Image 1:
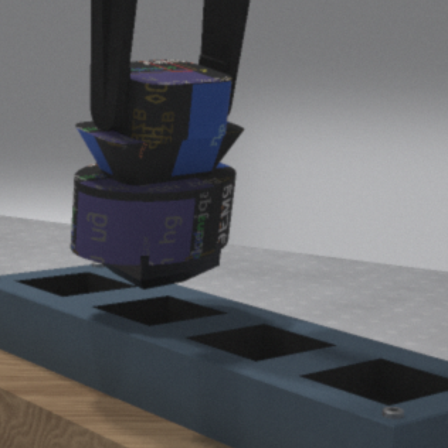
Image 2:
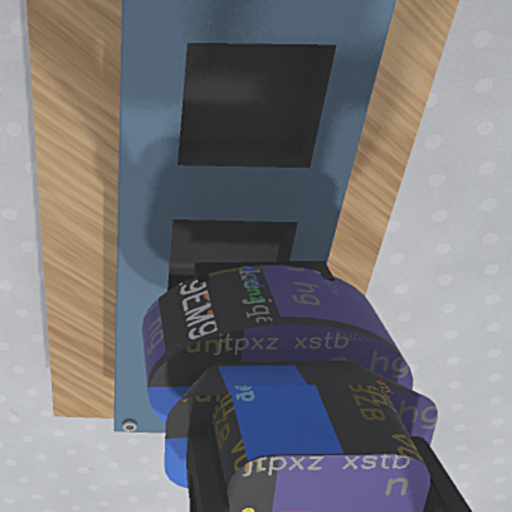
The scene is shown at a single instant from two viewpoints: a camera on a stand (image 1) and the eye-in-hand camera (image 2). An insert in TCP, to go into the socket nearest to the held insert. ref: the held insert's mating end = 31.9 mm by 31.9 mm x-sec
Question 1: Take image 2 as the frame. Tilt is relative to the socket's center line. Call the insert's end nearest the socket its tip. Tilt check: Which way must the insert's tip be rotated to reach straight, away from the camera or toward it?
The tip must be rotated 9° toward the camera.
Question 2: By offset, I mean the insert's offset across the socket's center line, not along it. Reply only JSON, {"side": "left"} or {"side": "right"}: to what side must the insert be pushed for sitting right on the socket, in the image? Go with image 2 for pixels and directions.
{"side": "left"}
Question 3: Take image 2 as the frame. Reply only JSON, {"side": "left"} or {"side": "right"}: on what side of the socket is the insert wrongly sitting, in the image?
{"side": "right"}
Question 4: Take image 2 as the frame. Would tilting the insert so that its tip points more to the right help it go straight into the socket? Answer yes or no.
yes
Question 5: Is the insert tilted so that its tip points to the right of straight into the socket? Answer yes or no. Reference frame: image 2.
no
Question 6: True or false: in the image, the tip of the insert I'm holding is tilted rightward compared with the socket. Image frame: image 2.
False
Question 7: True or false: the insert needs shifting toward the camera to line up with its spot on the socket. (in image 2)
True
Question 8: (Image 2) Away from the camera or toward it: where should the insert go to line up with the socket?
Toward it
